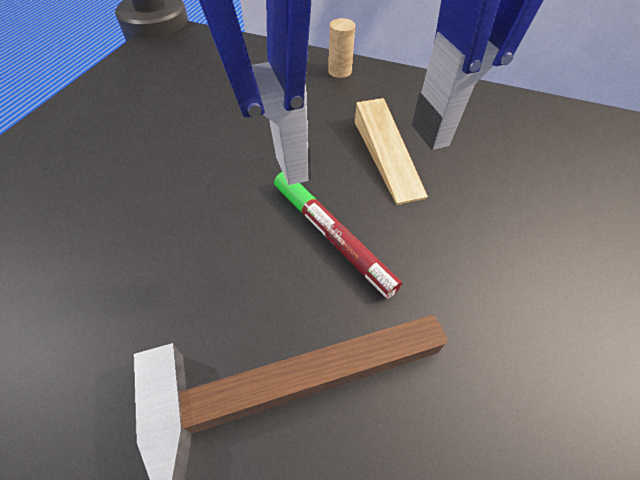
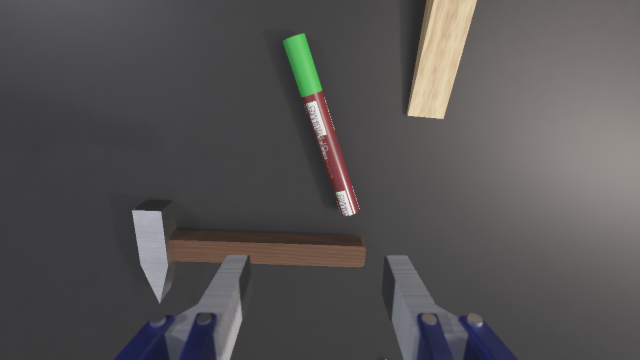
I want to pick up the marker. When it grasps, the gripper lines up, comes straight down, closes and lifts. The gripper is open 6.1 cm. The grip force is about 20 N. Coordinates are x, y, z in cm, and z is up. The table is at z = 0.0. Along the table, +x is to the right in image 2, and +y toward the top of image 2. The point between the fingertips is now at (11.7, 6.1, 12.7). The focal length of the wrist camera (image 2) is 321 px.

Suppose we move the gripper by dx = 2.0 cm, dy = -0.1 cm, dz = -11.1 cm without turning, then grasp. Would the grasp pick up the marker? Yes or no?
No

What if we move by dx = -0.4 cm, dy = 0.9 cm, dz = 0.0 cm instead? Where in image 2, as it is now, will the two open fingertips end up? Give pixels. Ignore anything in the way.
(240, 257) and (374, 257)

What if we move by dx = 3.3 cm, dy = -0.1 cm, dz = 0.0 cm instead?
(323, 276) and (454, 276)

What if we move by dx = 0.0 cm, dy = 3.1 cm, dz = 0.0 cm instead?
(246, 212) and (387, 213)

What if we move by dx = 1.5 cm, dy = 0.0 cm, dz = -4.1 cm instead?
(291, 232) and (395, 232)

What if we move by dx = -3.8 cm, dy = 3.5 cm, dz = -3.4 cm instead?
(187, 179) and (302, 180)

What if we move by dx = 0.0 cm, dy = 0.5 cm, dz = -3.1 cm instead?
(261, 233) and (372, 233)

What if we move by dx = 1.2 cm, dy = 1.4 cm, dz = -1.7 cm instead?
(281, 230) and (403, 231)

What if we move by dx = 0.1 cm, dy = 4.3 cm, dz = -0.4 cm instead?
(248, 184) and (390, 184)
